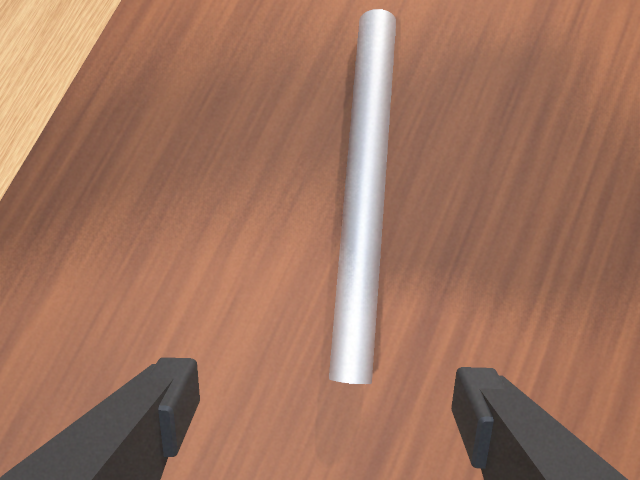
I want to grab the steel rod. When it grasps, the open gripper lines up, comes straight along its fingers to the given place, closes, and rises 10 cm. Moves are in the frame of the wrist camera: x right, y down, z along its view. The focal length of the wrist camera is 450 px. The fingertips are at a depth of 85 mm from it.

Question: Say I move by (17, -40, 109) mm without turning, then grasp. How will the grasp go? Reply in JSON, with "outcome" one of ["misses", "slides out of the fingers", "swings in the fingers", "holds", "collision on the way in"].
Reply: {"outcome": "holds"}

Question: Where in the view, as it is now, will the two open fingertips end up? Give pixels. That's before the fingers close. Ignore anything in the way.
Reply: (306, 209) and (417, 211)
